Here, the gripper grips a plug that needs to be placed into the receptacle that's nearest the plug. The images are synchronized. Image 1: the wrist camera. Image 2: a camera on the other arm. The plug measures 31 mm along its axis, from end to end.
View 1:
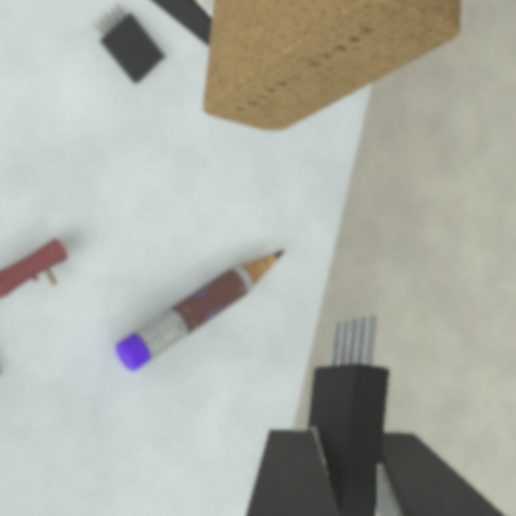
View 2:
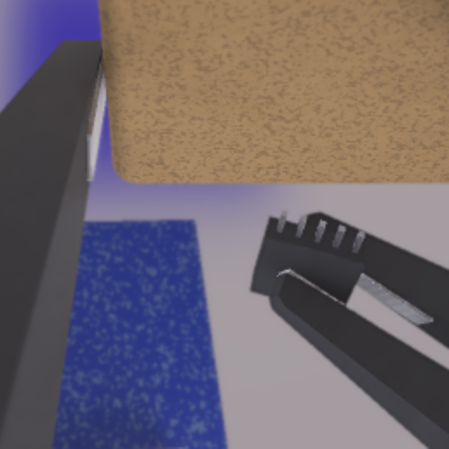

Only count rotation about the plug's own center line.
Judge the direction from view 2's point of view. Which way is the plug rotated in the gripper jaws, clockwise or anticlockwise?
anticlockwise
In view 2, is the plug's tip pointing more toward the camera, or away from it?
toward
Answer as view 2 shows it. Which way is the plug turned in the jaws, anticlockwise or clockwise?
anticlockwise
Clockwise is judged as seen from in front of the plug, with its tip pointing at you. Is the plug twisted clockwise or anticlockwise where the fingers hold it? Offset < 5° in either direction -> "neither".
anticlockwise
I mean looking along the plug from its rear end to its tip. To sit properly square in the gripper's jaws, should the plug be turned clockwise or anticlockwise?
anticlockwise
